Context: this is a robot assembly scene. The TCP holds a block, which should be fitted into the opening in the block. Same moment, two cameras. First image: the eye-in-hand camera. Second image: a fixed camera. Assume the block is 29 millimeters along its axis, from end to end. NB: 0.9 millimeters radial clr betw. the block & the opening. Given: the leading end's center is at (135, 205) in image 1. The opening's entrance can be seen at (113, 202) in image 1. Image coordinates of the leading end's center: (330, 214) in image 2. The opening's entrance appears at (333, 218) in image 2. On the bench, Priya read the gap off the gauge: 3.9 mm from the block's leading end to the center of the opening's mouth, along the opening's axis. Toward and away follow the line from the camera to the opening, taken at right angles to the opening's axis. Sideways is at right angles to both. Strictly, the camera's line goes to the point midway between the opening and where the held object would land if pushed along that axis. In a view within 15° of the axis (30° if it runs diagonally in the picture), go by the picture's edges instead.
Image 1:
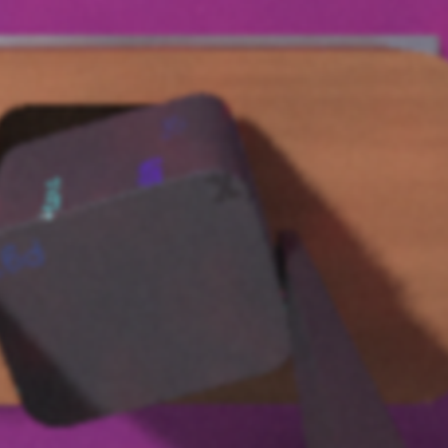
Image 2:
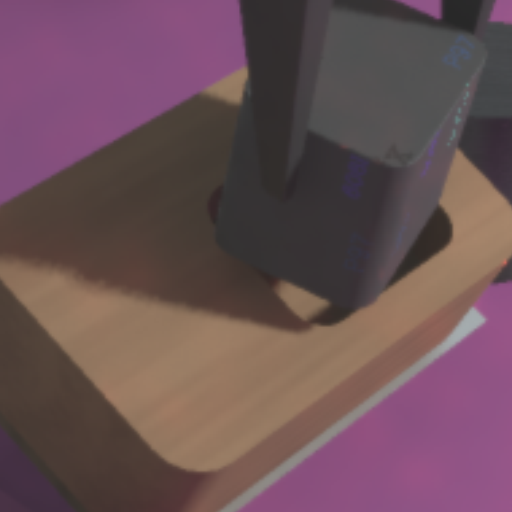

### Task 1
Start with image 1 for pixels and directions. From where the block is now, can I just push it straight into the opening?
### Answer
No. Swing the block's back end 13.0° toward the top of the picture, pivoting on its leading end. Turn it 17.6° clockwise, as seen from its back end. Move the block 3.1 mm to the left. Then slide it straight in.

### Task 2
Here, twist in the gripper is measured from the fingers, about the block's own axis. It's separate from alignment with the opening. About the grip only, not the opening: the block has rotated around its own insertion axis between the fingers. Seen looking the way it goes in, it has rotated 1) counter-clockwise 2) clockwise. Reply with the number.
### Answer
1
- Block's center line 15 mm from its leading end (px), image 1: (134, 251)
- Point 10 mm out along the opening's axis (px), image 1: (112, 214)
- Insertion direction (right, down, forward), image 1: [0.00, -0.04, 1.00]
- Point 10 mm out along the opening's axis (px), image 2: (356, 181)
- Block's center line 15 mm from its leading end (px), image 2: (349, 142)
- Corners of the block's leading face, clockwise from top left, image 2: (298, 117), (449, 186), (364, 319), (202, 243)
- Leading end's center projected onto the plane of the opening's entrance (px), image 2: (321, 228)
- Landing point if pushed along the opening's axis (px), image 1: (135, 200)

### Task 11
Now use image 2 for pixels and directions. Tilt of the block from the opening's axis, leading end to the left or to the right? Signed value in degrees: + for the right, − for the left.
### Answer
12.2

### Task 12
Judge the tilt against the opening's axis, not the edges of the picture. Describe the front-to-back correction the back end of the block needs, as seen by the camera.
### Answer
Leaning toward the camera

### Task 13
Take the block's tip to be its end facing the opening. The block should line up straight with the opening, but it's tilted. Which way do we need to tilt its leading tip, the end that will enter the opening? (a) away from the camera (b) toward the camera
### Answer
a
